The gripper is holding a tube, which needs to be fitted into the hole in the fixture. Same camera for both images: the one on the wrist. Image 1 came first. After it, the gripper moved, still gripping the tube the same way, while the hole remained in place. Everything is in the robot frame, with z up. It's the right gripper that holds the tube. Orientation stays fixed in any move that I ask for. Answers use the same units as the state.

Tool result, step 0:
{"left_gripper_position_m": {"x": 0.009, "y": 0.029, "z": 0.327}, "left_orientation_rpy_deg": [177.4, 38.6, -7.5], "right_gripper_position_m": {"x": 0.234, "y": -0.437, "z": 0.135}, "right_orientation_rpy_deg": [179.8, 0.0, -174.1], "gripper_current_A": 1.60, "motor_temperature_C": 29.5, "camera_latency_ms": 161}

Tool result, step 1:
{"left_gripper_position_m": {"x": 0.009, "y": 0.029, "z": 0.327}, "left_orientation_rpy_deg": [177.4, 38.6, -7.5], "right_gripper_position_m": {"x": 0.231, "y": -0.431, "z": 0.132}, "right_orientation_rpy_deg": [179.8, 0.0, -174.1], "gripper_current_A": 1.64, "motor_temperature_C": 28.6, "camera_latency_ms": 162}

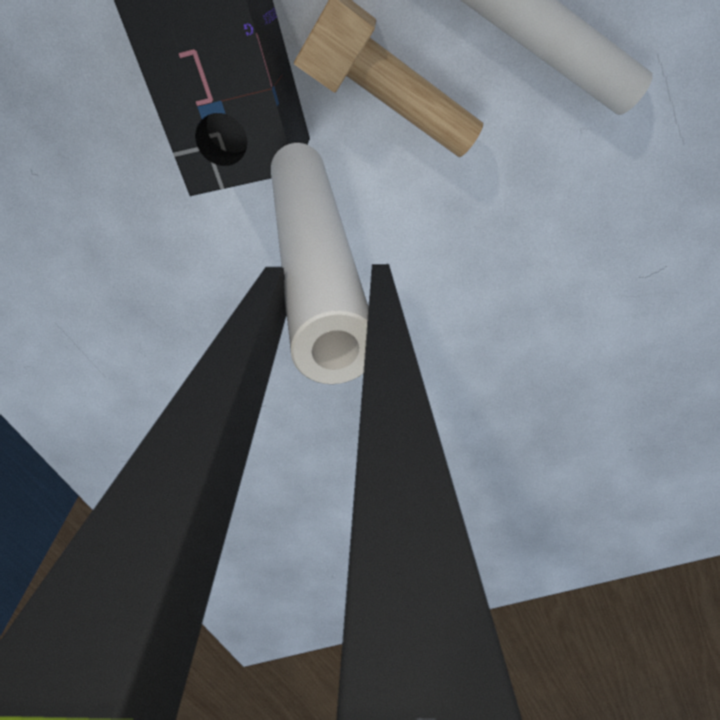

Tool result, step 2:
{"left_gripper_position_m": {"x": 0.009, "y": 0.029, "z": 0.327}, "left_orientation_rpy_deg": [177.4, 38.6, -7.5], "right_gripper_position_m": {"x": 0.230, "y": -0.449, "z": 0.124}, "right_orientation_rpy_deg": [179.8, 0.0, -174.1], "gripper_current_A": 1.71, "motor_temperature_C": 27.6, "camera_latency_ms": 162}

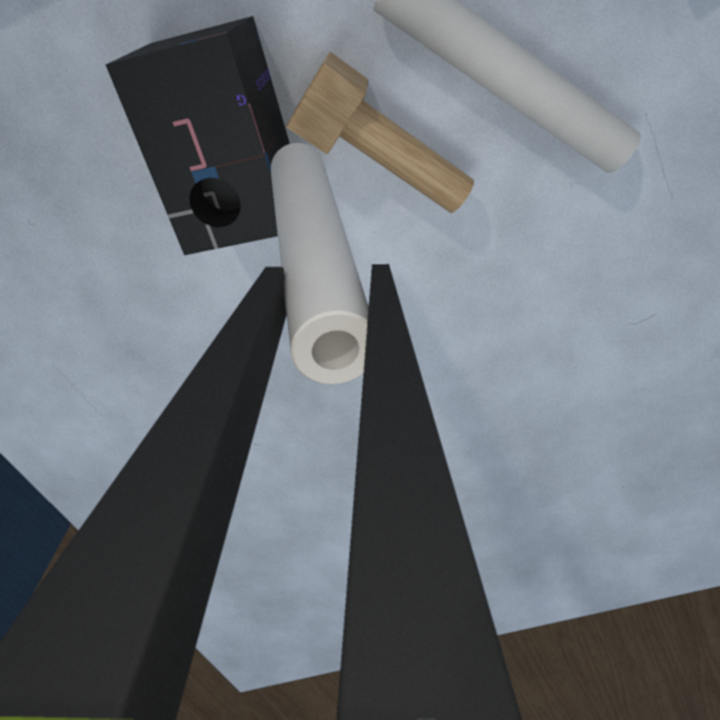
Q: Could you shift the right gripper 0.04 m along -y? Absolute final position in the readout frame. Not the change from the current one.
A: {"x": 0.230, "y": -0.489, "z": 0.124}
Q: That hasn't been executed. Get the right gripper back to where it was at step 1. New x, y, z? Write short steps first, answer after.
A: Now at {"x": 0.230, "y": -0.449, "z": 0.124}
Move by {"x": 0.001, "y": 0.018, "z": 0.008}
x: 0.230 + 0.001 = 0.231
y: -0.449 + 0.018 = -0.431
z: 0.124 + 0.008 = 0.132
Answer: {"x": 0.231, "y": -0.431, "z": 0.132}
